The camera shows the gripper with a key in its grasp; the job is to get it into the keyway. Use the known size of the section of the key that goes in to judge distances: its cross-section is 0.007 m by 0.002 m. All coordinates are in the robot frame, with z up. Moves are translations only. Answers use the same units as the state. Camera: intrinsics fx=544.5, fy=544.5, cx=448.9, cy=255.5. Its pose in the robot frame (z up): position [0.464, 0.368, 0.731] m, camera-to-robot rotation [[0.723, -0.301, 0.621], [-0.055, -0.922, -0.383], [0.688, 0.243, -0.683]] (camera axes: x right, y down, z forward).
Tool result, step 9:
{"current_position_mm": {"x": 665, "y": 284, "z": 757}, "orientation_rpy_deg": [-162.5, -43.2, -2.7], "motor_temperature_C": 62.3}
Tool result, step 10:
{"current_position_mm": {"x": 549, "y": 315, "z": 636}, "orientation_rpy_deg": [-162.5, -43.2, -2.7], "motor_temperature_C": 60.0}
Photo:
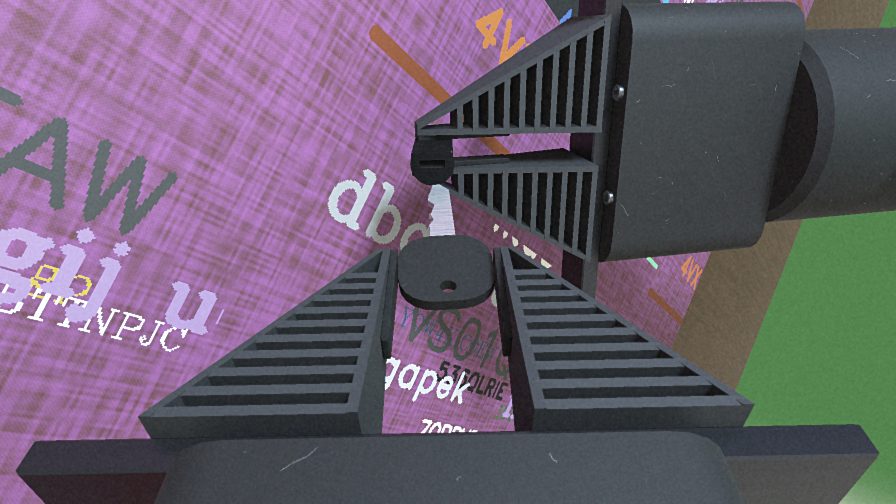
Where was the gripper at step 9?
{"x": 665, "y": 284, "z": 757}
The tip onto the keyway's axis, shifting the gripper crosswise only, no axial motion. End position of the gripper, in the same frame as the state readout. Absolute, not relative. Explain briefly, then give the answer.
Now at {"x": 549, "y": 315, "z": 636}
Move by {"x": -1, "y": 7, "z": 0}
x: 549 - 1 = 548
y: 315 + 7 = 322
z: 636 + 0 = 636
Answer: {"x": 548, "y": 322, "z": 636}
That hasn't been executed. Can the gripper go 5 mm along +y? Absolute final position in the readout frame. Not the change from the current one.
{"x": 549, "y": 320, "z": 636}
